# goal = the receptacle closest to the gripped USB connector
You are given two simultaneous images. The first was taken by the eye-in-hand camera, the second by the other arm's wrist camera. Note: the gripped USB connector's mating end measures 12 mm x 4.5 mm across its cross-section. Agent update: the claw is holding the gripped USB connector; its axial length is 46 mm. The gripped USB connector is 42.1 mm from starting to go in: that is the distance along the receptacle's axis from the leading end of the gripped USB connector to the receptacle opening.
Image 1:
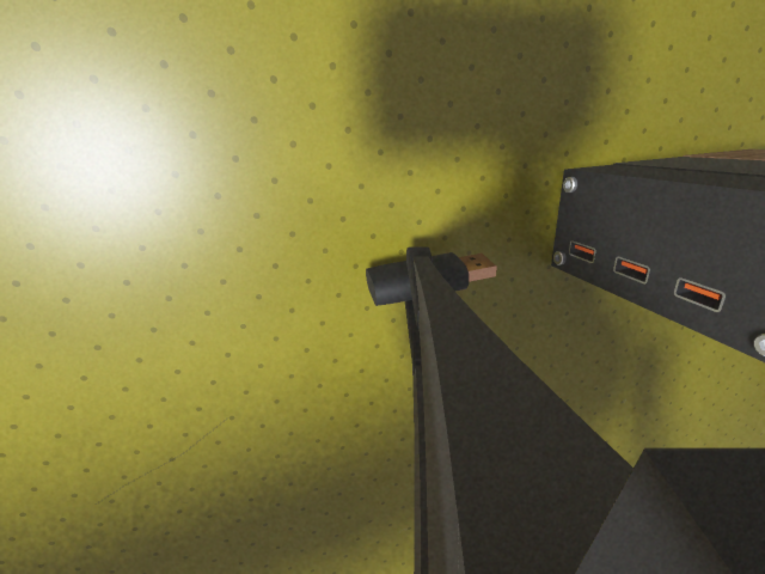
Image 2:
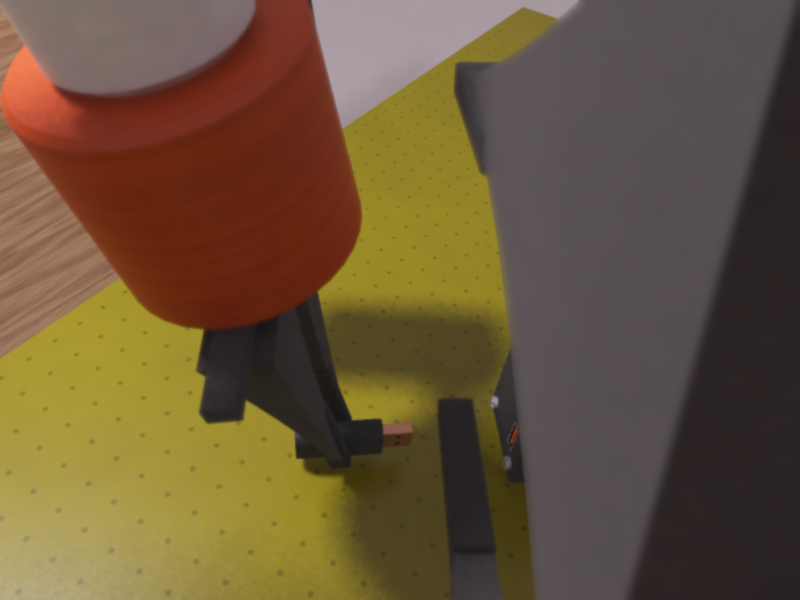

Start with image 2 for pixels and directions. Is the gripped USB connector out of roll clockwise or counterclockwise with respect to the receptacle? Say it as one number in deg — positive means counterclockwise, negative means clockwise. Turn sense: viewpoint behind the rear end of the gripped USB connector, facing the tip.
-7.5
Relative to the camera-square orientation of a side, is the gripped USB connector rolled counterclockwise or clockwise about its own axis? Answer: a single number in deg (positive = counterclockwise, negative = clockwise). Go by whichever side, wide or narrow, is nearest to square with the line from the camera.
26.4
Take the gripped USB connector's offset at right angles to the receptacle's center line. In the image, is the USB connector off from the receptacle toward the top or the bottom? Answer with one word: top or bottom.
top
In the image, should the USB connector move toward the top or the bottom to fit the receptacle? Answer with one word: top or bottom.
bottom
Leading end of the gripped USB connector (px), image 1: (489,264)
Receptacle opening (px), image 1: (581,251)
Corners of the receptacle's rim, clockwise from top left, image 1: (571,241), (594,249), (592,262), (569,253)
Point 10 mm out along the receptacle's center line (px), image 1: (560,255)
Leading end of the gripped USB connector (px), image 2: (411,434)
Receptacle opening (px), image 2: (512,436)
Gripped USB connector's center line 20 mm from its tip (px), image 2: (361,437)
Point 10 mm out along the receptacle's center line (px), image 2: (489,436)
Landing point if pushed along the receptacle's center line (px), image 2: (512,435)
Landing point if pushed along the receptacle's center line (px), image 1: (582,249)
